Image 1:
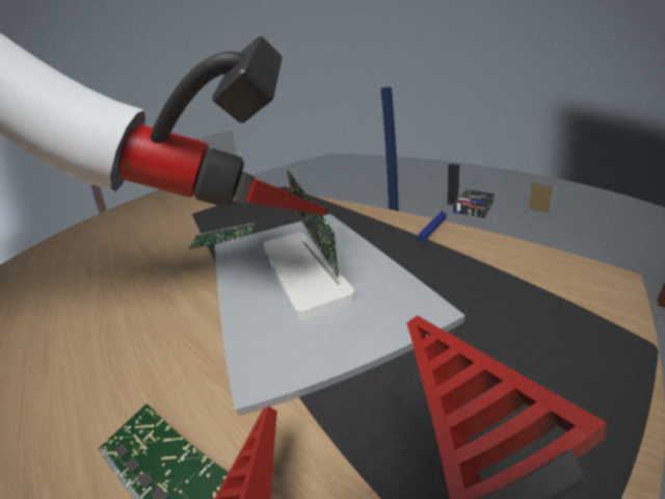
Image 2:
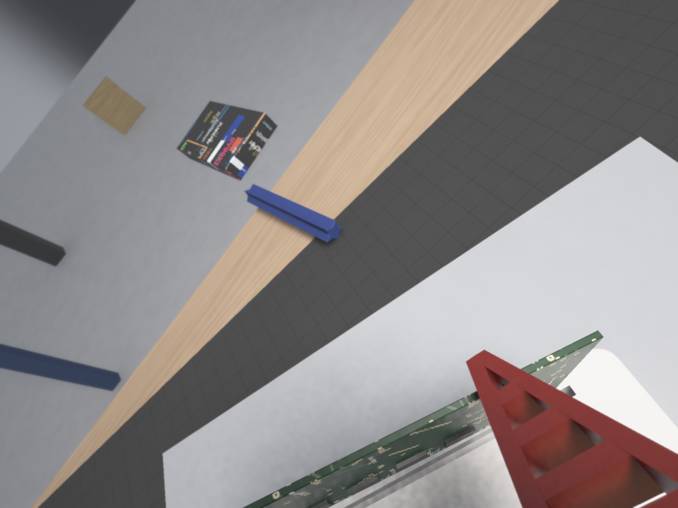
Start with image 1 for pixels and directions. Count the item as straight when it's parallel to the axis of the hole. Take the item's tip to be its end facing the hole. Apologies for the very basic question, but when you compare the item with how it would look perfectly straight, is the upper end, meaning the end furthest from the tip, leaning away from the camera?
No
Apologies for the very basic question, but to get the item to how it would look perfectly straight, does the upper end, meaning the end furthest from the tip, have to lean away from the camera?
Yes
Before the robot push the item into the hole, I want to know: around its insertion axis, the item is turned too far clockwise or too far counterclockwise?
Too far counterclockwise
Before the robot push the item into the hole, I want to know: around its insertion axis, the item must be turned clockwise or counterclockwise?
Clockwise
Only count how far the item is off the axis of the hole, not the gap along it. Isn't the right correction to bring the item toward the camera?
Yes
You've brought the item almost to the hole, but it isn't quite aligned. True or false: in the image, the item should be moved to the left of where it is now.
False
